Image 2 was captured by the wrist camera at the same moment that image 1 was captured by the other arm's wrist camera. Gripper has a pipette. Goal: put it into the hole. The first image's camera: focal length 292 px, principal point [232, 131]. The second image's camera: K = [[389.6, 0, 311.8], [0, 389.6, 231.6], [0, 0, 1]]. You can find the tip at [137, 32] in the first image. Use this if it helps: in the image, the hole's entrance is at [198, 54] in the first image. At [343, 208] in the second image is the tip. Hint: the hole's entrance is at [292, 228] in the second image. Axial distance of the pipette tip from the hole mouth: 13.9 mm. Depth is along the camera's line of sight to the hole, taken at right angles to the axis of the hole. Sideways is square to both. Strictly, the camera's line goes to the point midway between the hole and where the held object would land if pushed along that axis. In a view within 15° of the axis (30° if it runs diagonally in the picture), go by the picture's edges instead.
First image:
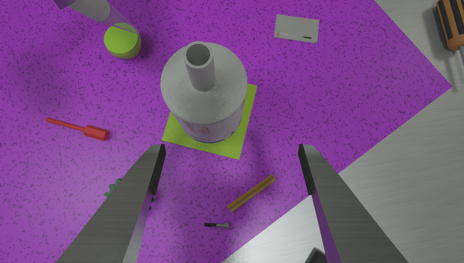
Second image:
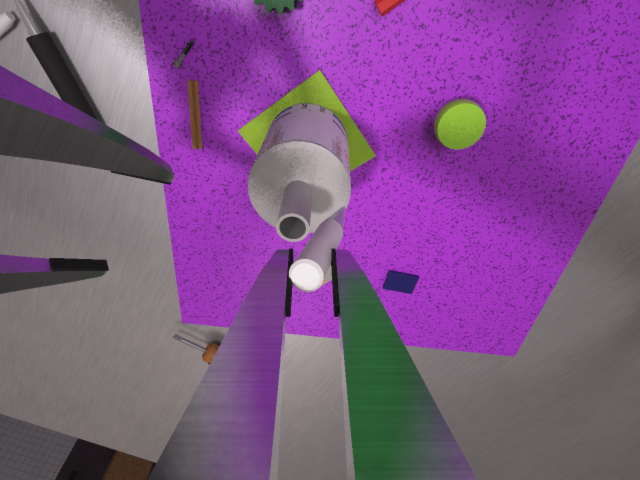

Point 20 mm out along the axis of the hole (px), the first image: [194, 38]
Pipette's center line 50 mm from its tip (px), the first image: [87, 2]
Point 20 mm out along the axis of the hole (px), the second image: [289, 248]
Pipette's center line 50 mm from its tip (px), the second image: [326, 238]
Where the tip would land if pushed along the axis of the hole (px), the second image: [343, 195]
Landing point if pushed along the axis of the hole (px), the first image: [144, 44]

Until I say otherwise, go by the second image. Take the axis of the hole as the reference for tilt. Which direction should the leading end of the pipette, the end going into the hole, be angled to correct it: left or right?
left

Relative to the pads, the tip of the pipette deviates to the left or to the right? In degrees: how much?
Right, 12°

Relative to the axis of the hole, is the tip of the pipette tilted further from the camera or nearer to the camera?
Further

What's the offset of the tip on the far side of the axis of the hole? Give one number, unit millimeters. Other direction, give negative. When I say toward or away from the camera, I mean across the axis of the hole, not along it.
-23.1

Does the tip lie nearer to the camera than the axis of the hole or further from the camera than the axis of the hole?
Nearer
